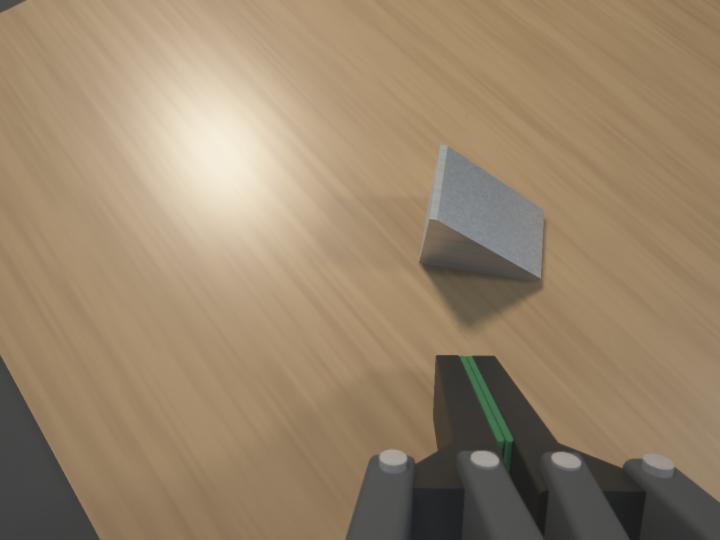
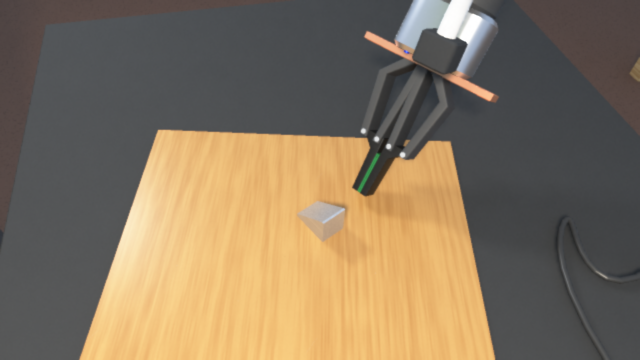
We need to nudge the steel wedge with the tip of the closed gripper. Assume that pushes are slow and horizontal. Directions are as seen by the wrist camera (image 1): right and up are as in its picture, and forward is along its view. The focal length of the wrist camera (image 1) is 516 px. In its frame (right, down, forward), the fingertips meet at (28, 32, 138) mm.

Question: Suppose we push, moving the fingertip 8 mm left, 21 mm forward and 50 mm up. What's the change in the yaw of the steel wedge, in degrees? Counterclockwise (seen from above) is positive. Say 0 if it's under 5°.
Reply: -43
